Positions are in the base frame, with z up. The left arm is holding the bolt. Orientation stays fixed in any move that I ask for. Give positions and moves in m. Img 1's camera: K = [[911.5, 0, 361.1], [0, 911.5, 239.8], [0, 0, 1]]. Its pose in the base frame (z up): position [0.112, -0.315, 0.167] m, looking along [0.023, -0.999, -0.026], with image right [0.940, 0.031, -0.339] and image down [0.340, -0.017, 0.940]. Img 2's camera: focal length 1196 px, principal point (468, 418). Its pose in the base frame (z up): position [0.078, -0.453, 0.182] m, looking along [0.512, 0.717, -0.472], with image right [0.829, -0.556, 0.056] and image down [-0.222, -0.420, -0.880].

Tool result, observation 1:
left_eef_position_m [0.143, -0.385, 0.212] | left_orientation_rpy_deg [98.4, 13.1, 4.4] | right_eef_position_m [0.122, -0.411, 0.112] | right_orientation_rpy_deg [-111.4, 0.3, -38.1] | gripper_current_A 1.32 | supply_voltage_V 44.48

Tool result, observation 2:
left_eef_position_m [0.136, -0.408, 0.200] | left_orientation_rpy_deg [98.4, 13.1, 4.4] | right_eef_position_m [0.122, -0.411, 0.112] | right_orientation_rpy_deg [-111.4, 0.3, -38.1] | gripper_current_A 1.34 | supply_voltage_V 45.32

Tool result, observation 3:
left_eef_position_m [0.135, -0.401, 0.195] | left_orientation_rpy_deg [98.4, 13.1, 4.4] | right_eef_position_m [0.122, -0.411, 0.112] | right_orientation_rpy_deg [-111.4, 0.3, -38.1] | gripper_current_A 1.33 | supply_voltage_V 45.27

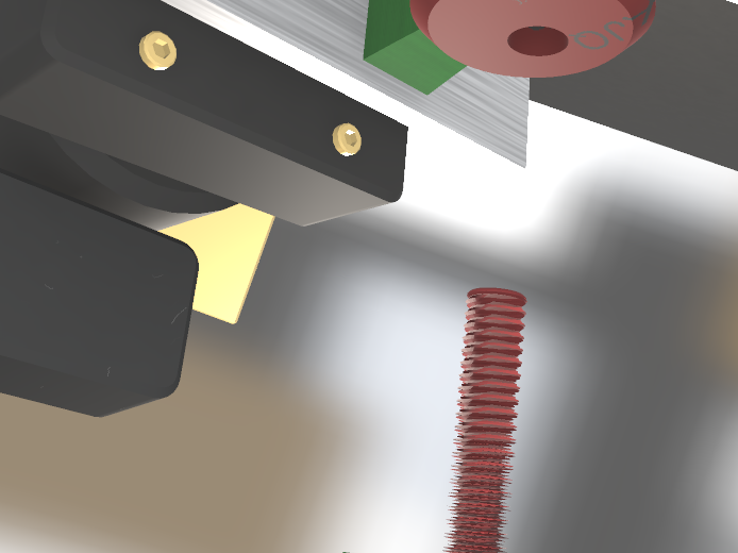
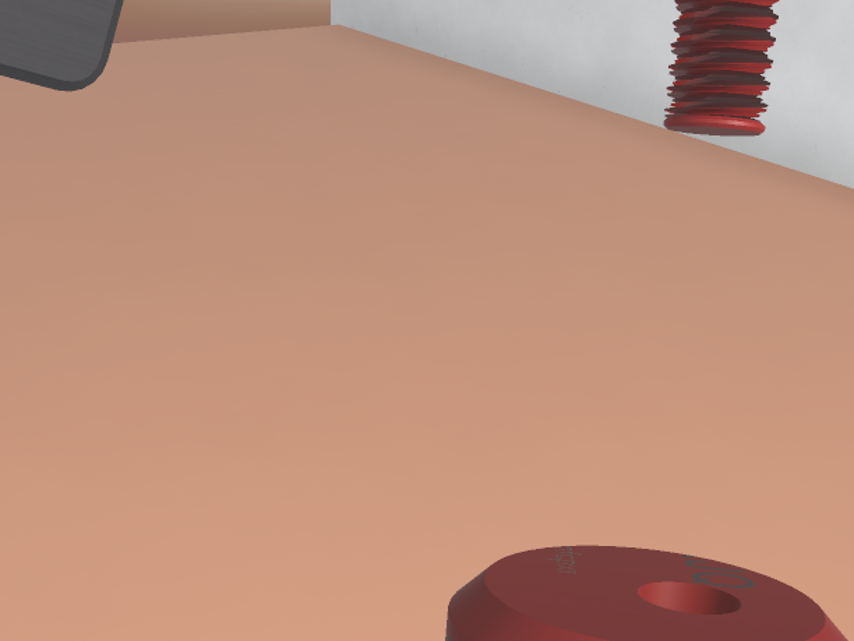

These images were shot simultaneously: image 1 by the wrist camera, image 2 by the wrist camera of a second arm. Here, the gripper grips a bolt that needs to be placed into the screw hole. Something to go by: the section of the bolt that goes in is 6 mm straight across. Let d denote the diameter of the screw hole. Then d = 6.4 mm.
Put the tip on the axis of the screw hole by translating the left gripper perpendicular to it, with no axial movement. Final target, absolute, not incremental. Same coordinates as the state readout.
[0.137, -0.401, 0.195]
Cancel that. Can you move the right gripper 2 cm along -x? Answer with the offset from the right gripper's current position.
[-0.020, 0.000, 0.000]
